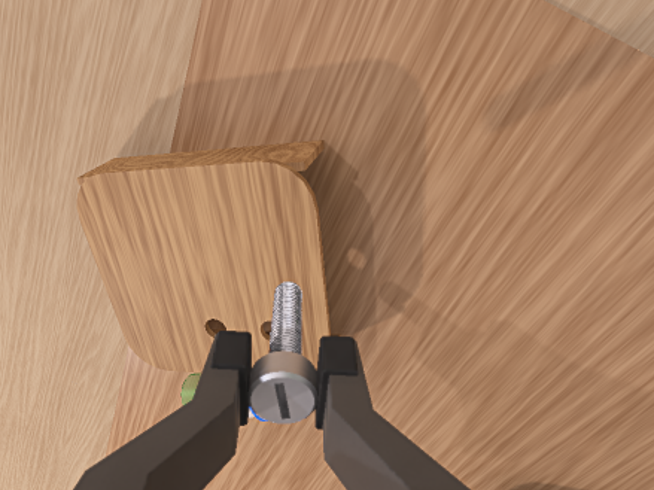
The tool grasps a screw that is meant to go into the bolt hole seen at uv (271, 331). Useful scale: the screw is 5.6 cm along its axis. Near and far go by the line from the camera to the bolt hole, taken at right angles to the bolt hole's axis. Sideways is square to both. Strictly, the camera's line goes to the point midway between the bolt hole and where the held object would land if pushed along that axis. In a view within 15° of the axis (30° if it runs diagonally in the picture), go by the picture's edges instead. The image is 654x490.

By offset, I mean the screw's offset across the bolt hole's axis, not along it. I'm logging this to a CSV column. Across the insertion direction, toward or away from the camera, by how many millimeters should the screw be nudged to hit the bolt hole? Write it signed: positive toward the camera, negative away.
-38

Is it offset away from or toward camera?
Toward

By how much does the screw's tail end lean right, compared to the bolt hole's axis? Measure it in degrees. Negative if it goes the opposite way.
14
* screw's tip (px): (288,293)
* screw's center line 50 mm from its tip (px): (283,386)
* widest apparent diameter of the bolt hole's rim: 24 px
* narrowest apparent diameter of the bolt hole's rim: 19 px
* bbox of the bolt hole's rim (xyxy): [260, 321, 283, 341]
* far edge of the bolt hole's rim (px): (266,339)
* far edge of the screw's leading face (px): (282,303)
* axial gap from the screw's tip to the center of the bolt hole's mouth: 25 mm
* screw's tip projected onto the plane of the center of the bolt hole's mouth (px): (306,262)
